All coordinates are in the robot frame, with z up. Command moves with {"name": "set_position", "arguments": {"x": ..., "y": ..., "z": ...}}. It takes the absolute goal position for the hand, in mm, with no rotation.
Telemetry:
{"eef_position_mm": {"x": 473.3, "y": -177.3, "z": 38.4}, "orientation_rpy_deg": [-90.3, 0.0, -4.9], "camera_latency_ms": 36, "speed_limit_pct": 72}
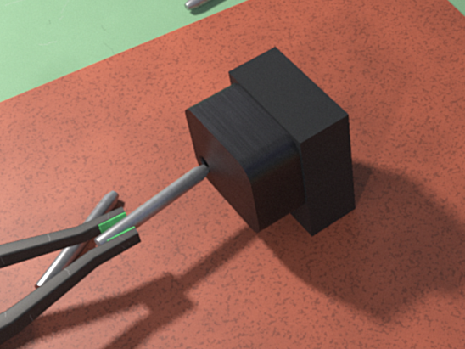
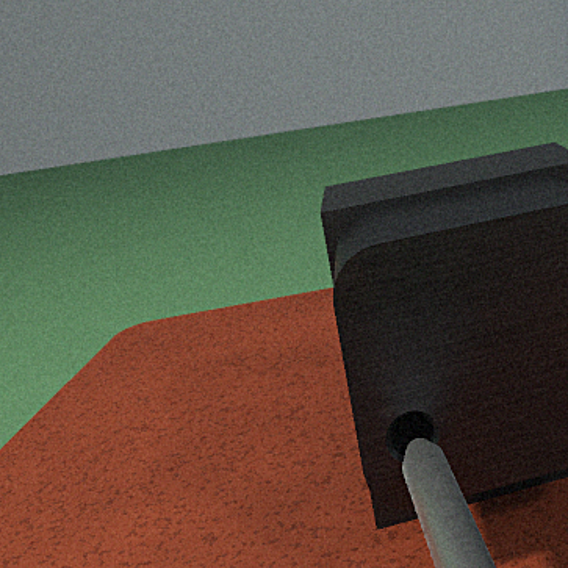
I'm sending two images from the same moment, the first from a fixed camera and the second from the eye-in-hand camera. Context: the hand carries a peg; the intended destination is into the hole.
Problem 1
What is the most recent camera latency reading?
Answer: 36 ms
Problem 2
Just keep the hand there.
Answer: {"name": "set_position", "arguments": {"x": 473.3, "y": -177.3, "z": 38.4}}
